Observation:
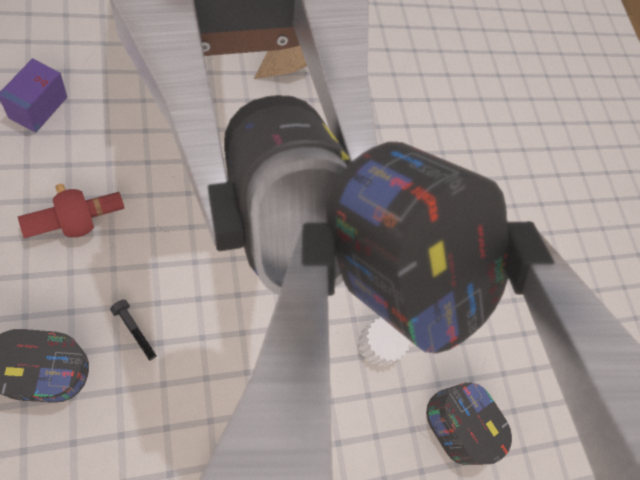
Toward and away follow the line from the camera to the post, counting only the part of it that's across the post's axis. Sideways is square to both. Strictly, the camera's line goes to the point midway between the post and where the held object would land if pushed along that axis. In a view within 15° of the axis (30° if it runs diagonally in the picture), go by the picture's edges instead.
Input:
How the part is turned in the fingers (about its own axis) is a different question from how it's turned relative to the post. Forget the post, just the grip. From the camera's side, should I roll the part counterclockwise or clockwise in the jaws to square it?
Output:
clockwise
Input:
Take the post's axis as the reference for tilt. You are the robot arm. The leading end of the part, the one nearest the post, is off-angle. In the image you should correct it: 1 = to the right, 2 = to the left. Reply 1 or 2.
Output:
1
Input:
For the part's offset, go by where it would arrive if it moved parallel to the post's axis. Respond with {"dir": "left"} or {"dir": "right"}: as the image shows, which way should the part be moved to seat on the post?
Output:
{"dir": "left"}
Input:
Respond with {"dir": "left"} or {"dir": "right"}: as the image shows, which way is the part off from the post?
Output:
{"dir": "right"}
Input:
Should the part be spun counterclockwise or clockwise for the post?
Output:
Clockwise
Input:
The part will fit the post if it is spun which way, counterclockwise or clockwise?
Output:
clockwise
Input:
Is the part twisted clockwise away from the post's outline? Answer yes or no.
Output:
No
